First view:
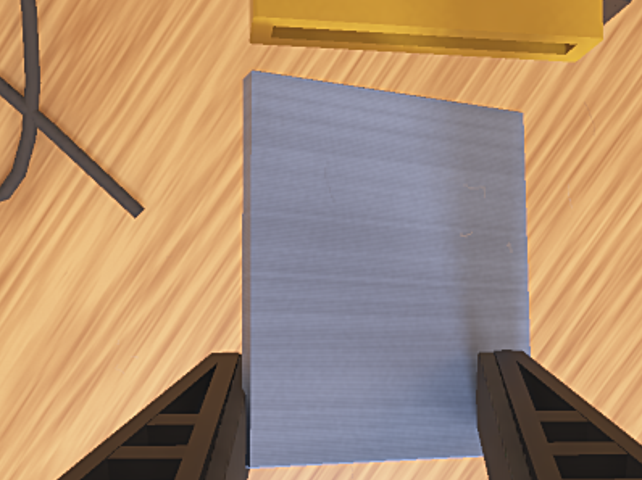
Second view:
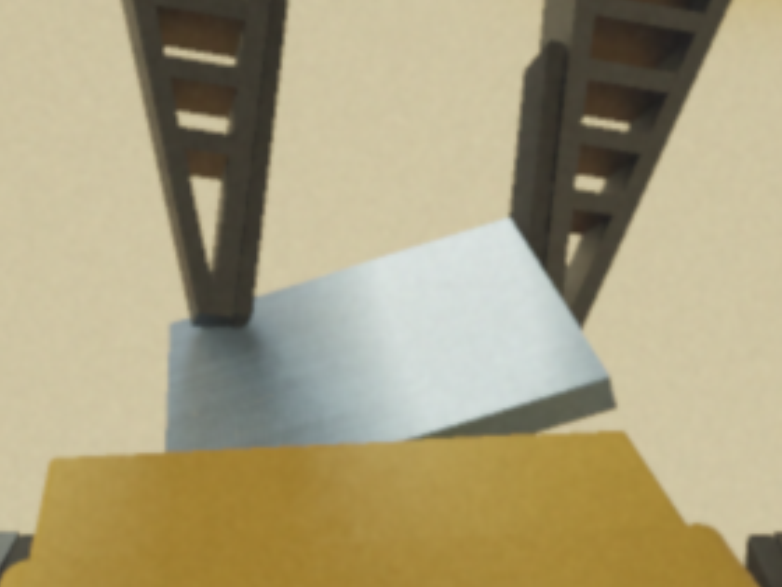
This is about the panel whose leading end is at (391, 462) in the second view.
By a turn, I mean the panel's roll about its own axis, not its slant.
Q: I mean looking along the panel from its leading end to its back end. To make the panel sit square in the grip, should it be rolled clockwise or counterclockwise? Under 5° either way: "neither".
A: Clockwise
